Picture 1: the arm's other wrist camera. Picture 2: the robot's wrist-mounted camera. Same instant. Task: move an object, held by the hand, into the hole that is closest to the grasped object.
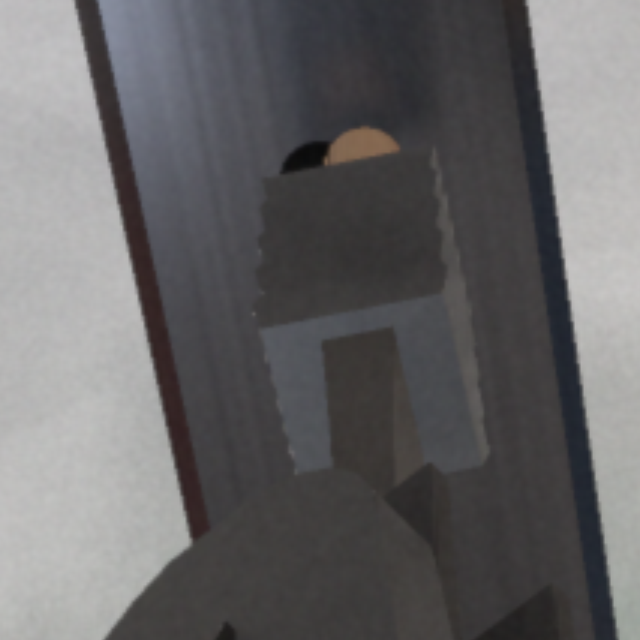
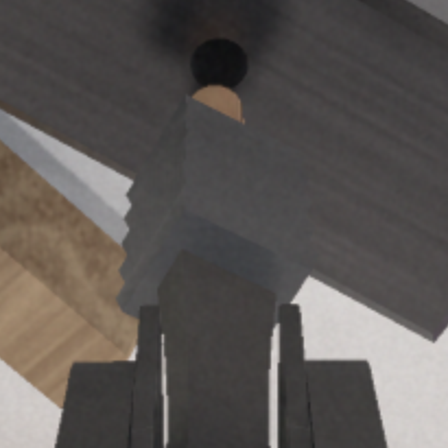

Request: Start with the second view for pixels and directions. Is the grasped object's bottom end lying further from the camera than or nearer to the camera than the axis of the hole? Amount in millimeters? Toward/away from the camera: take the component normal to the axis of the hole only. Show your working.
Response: The second view: leading end at (214, 108), hole at (219, 64)
The first view: leading end at (364, 159), hole at (319, 177)
Let g be the gap along the axis, d the offset away from the second view's camera, and s the offset to the right in the second view
s ≈ -0.3 mm
In the second view it looks 3.5 mm out along the axis: 0.43 g + 0.9 d = 3.5
In the first view it looks -0.8 mm out along the axis: 0.39 g - 0.56 d - 0.73 s = -0.8
Solving: g = 1.8 mm, d = 3.0 mm
So: 3.0 mm further
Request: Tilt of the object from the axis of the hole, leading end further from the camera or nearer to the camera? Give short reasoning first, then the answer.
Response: If it were straight, the object would be seen about 27° from end-on
It's seen about 25° from end-on
Its tail end leans 27 - 25 = 2° nearer to the camera, so its leading end points further from the camera
So: further
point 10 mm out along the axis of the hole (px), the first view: (324, 251)
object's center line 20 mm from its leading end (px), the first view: (370, 324)
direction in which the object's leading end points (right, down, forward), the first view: [-0.01, -0.36, 0.93]
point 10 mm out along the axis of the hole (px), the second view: (219, 123)
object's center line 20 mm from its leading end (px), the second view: (216, 234)
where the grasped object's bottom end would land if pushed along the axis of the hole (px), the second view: (214, 99)
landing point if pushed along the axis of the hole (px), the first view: (363, 149)
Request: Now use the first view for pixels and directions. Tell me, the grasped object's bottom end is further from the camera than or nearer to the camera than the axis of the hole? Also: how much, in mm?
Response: 1.5 mm nearer
